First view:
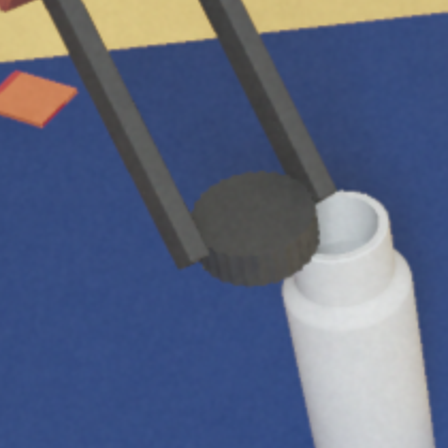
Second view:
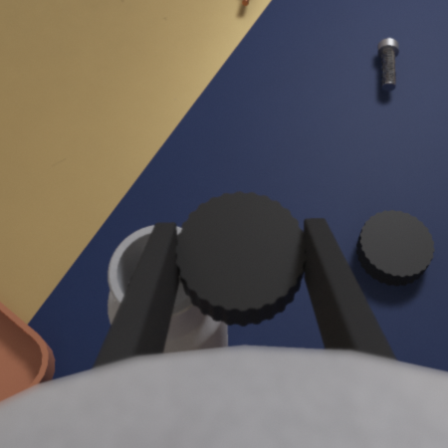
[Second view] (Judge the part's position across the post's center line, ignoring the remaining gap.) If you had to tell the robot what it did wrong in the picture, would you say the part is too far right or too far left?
I'd say it's too far right.

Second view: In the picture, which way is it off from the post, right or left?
right

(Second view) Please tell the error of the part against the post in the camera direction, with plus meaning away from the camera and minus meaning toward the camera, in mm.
-4.9 mm

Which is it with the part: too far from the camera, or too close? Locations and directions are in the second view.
Too close to the camera, 4.9 mm.

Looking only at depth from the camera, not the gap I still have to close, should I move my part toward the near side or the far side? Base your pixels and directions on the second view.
Toward the far side.
